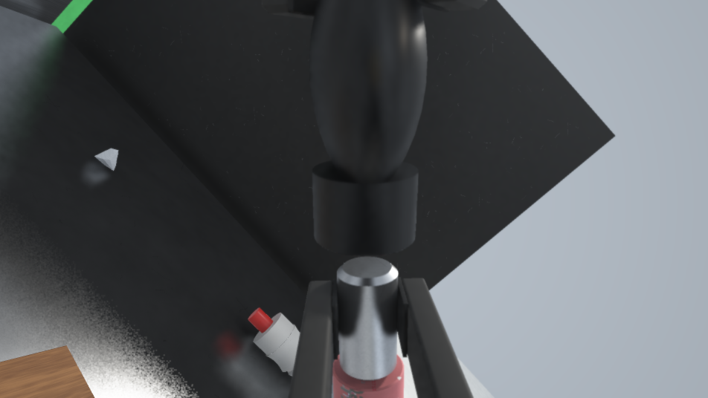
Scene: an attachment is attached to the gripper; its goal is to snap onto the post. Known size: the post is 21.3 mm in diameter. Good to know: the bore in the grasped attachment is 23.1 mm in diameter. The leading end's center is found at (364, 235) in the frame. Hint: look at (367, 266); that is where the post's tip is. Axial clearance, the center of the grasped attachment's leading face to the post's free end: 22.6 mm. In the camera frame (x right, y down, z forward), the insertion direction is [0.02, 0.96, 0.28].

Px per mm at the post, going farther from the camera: 1.2
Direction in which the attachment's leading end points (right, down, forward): [0.00, 0.95, 0.32]
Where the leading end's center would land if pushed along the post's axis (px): (365, 309)
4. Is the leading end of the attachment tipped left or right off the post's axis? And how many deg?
1° left
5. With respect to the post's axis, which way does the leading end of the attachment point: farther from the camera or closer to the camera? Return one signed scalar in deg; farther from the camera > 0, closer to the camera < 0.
2
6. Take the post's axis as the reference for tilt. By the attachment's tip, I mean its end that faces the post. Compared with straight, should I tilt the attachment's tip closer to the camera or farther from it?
Closer to the camera.
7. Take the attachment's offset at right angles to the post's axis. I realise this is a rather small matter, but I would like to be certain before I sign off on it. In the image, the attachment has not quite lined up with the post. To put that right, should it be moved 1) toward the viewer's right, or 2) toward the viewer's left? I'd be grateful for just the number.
1
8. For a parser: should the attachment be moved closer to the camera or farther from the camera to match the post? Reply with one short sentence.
It should be moved farther from the camera.
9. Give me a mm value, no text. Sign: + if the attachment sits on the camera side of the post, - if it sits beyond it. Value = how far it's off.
28
